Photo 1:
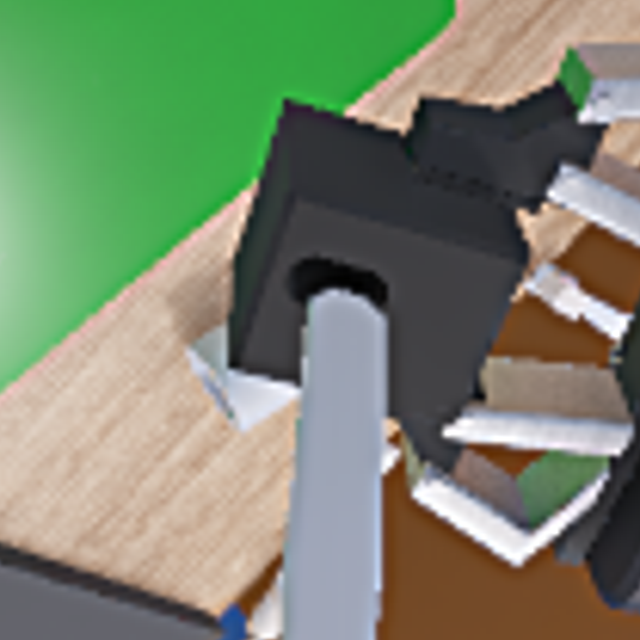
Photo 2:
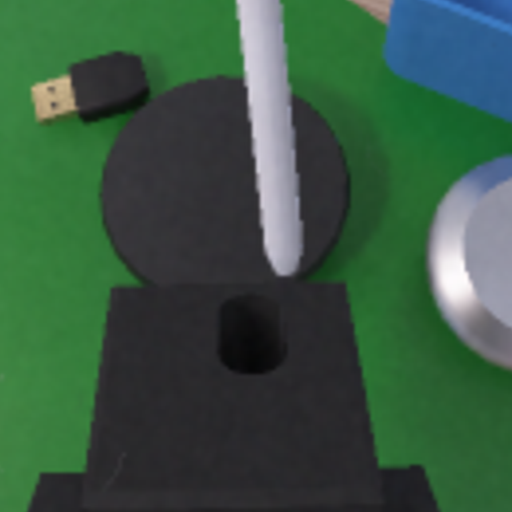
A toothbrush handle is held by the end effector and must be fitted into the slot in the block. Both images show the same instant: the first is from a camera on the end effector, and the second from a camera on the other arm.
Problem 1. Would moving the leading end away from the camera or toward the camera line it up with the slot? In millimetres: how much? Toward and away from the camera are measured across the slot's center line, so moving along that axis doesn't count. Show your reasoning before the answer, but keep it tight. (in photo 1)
Photo 1: leading end at x=347, y=301, slot at x=337, y=288
Photo 2: leading end at x=284, y=259, slot at x=251, y=332
Let g be the gap along the axis, d the offset away from photo 1's camera, and s the offset to the right in photo 1
s ≈ 1.3 mm
In photo 1 it looks 2.0 mm out along the axis: 0.47 g + 0.88 d - 0.01 s = 2.0
In photo 2 it looks 9.1 mm out along the axis: 0.75 g - 0.29 d - 0.59 s = 9.1
Solving: g = 11.6 mm, d = -3.9 mm
Answer: 3.9 mm away
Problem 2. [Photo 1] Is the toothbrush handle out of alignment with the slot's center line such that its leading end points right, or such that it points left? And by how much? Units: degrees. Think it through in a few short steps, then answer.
Leading end at x=347, y=301
50 mm back along its center line: x=334, y=529
If it were straight, that would be at x=370, y=506
The difference has a component of 38.4 px left
At about 8.47 px/mm, that's 38.4 / 8.47 = 4.5 mm
Its tail end leans asin(4.5 / 50) = 5° that way, so its leading end points right
Answer: 5 deg right
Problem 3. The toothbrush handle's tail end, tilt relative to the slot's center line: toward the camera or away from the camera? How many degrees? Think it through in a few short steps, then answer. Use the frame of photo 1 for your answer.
If it were straight, the toothbrush handle would be seen about 29° from end-on
It's seen about 33° from end-on
Its tail end leans 33 - 29 = 4° away from the camera, so its leading end points toward the camera
Answer: 4 deg away
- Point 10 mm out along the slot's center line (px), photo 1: x=340, y=320
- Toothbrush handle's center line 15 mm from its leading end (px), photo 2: x=274, y=153
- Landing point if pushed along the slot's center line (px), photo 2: x=282, y=329
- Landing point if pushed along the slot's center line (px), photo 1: x=343, y=265
